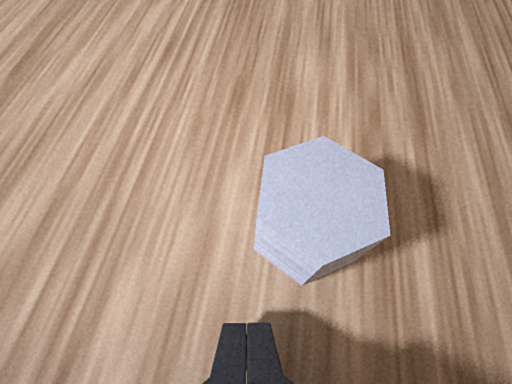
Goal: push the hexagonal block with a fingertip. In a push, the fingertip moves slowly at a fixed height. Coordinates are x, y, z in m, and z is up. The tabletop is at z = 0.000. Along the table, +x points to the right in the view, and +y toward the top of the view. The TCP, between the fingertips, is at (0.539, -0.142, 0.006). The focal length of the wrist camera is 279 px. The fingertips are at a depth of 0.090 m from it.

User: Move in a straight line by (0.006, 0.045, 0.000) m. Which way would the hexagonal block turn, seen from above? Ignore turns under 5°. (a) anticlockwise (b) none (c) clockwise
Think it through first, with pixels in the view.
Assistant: The push goes from (246, 340) to (262, 211).
In the view, it goes mostly up.
The center of mass is at (312, 213). Projected to the push's height, it's at (306, 223).
The push's line passes left of the center of mass.
Pushing up, left of the center of mass, turns it clockwise.
Answer: c

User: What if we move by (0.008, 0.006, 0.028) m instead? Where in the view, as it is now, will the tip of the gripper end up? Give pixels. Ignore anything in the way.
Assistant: (279, 313)

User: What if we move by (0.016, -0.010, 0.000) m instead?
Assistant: (299, 378)

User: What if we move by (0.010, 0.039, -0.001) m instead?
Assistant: (273, 227)

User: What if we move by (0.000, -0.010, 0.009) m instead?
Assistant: (246, 382)
